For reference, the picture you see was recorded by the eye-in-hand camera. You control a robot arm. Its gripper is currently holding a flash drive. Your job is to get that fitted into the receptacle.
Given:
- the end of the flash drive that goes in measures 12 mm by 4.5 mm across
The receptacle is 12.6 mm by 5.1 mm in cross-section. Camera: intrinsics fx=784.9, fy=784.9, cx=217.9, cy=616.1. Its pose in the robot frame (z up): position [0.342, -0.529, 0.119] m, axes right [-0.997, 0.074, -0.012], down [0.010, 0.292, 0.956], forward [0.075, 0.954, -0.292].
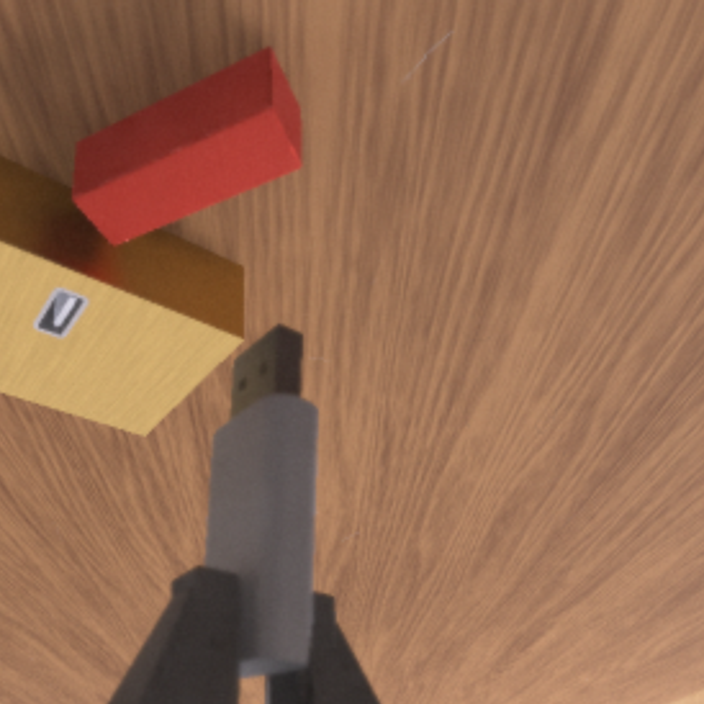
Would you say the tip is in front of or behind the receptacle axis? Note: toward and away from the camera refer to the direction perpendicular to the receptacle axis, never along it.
In front
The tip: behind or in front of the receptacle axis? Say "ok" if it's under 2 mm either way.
In front
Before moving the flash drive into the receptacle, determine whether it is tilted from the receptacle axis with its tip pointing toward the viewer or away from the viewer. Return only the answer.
Toward
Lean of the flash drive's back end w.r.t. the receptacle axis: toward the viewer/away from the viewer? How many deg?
Away, 4°
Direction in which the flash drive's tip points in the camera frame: [0.06, -0.97, 0.22]
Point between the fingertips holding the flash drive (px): (255, 588)
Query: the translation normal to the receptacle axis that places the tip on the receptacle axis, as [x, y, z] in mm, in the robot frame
[40.6, 27.7, 0.0]
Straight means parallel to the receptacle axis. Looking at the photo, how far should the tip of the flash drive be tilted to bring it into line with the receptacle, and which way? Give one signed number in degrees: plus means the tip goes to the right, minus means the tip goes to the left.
-2°
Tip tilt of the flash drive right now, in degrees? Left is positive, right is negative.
-2°
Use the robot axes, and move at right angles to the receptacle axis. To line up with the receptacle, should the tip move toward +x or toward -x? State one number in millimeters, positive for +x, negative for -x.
40.6
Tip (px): (267, 346)
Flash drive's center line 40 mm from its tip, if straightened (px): (269, 606)
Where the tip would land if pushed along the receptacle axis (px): (266, 187)
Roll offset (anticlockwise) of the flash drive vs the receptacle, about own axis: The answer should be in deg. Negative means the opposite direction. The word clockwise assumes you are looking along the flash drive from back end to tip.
0
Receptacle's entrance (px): (60, 313)
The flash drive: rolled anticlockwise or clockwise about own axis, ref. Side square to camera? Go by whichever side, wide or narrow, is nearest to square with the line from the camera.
Clockwise
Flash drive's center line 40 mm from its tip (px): (254, 611)
